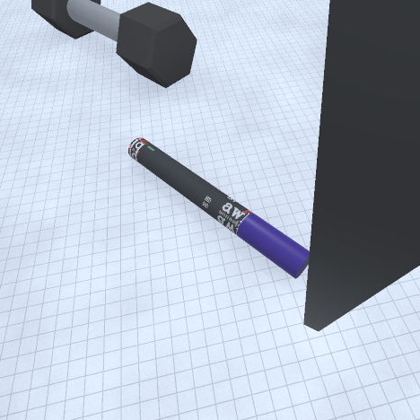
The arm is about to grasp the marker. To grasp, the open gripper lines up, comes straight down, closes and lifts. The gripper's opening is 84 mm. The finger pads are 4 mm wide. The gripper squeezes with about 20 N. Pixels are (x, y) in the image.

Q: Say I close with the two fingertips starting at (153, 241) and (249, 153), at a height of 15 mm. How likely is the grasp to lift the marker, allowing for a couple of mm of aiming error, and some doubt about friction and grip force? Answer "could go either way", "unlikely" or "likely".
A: unlikely
